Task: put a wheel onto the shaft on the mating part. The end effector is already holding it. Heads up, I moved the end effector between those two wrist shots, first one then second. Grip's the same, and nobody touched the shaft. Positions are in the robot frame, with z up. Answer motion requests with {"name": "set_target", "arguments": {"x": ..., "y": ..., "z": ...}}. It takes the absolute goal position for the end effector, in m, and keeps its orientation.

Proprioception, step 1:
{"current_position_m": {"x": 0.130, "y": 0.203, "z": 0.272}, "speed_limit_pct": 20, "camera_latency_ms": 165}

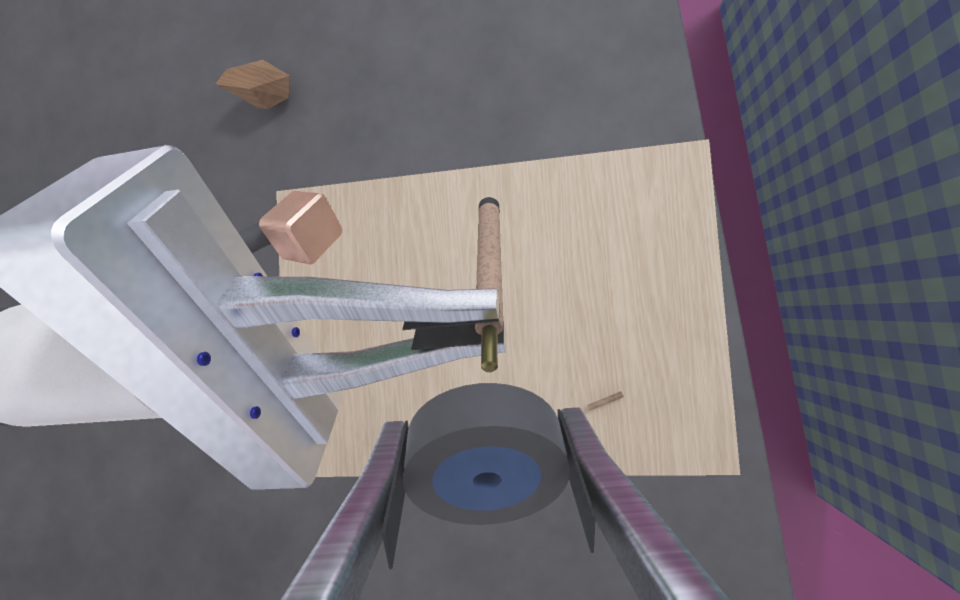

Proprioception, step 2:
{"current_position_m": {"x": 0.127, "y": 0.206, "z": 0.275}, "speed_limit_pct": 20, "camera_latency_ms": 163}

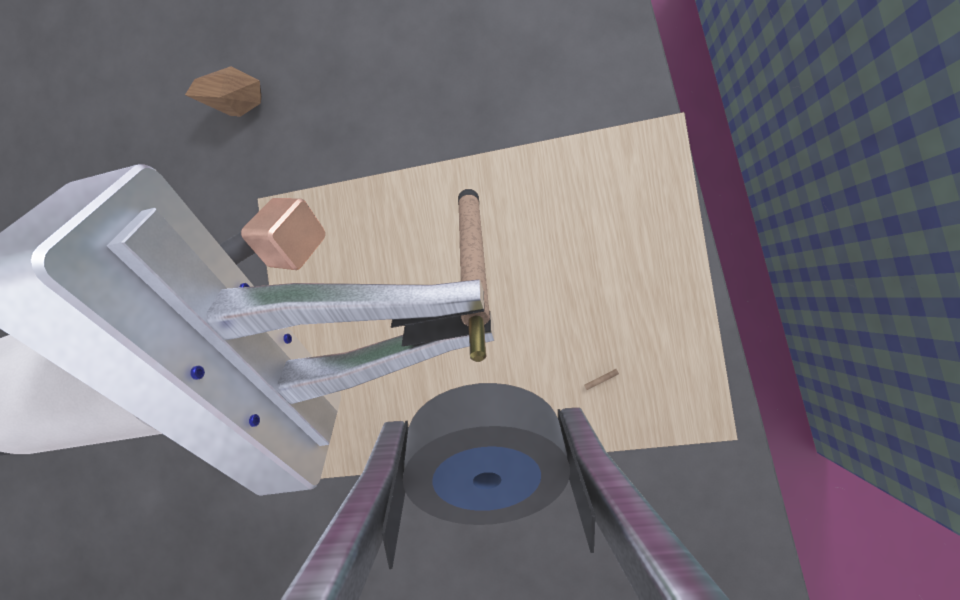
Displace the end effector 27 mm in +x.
{"name": "set_target", "arguments": {"x": 0.154, "y": 0.206, "z": 0.275}}
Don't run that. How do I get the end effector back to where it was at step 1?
{"name": "set_target", "arguments": {"x": 0.130, "y": 0.203, "z": 0.272}}
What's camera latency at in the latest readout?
163 ms
